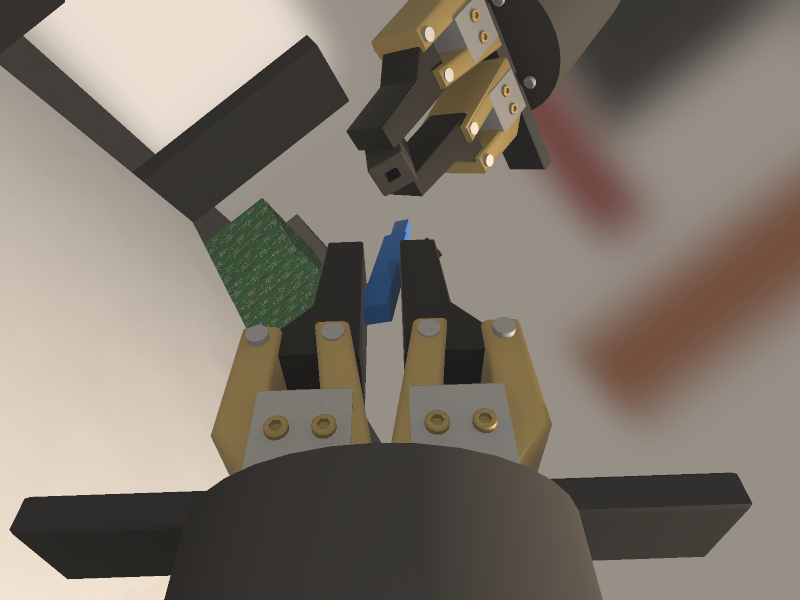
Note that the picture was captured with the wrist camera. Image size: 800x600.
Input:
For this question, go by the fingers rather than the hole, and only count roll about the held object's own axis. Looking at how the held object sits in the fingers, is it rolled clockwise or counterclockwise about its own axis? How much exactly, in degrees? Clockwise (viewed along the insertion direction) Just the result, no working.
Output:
15° counterclockwise
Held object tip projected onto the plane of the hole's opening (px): (393, 179)
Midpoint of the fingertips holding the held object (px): (383, 271)
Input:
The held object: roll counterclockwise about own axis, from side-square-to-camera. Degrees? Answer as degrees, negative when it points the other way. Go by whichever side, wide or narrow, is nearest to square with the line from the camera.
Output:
+32
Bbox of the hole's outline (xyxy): [383, 166, 401, 182]
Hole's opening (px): (392, 174)
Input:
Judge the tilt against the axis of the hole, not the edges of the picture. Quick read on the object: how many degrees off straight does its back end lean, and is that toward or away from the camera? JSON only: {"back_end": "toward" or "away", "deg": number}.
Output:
{"back_end": "toward", "deg": 7}
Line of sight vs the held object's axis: 28°
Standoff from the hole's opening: 29.0 mm
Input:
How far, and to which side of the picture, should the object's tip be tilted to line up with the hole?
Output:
13° to the left
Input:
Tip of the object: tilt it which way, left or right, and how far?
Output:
13° to the left
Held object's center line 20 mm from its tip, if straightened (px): (411, 264)
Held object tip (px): (403, 224)
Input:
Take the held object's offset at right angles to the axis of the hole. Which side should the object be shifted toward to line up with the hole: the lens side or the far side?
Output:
the lens side
